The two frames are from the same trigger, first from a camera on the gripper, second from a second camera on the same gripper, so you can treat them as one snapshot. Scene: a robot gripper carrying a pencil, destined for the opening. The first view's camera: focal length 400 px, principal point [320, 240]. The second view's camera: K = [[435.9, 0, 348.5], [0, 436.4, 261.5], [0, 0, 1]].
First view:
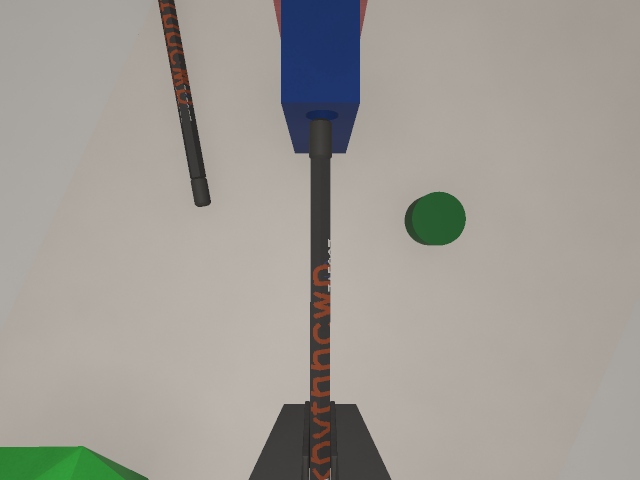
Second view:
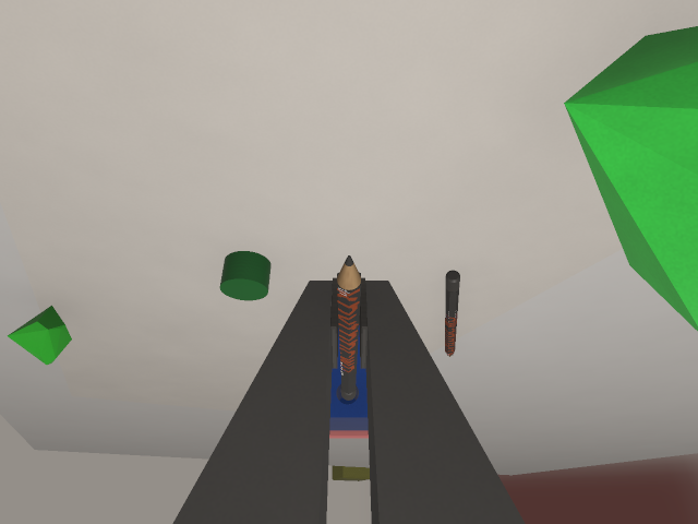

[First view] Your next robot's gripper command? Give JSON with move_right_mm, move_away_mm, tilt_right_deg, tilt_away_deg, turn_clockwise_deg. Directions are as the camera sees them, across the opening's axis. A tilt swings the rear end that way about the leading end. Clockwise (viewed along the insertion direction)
{"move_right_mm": 0.5, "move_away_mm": 0.8, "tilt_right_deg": 0, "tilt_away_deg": 0, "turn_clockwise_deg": 0}
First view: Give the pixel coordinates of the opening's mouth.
[322, 115]
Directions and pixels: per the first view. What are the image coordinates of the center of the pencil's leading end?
[320, 120]
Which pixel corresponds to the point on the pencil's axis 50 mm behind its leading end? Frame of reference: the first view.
[320, 275]
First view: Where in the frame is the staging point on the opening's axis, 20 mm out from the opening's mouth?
[322, 176]
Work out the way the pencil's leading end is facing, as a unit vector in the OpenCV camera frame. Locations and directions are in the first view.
[0.00, -1.00, 0.01]
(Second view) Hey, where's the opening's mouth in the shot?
[347, 392]
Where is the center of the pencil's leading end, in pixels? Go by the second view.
[348, 393]
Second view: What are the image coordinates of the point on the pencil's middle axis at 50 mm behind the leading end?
[348, 361]
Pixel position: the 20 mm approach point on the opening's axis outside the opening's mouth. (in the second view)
[347, 381]
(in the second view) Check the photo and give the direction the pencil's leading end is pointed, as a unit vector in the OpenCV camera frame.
[0.00, 0.51, 0.86]
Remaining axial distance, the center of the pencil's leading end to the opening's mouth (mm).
2 mm
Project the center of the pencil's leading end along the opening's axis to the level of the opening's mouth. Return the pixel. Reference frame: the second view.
[348, 394]
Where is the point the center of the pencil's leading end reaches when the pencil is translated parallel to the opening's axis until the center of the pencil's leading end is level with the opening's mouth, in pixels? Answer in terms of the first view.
[320, 114]
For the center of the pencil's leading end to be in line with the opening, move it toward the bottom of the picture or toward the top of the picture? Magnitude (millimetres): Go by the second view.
Up, 1 mm
